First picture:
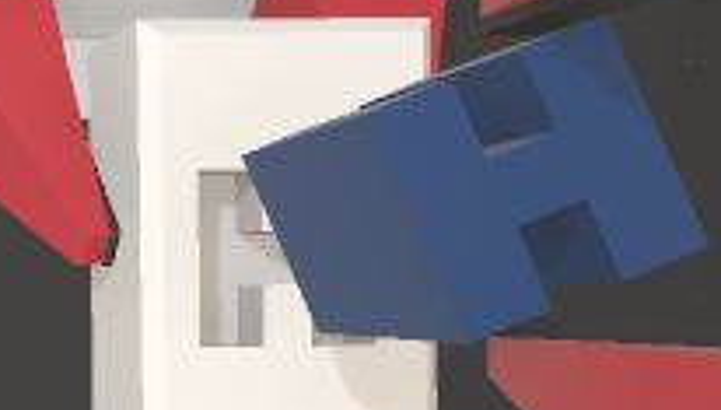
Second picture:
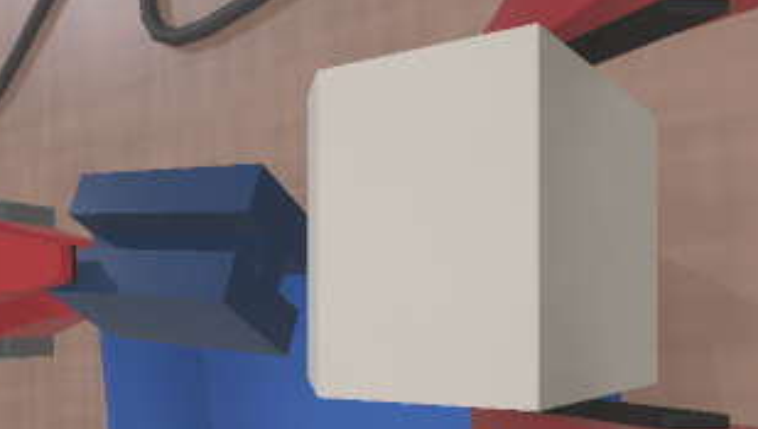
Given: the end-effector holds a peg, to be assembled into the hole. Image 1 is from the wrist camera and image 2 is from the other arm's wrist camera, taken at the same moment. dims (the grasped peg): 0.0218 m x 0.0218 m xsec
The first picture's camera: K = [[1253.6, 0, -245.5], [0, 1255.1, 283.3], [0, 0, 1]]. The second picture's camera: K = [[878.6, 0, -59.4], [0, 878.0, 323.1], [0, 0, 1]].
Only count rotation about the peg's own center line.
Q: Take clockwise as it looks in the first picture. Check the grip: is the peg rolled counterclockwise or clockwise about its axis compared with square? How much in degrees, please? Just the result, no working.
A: counterclockwise, 22°
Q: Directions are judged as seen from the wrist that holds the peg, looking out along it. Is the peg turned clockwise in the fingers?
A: no
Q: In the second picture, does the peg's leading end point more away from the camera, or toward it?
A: toward
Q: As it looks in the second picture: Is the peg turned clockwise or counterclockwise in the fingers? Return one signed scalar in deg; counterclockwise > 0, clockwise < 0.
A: -22
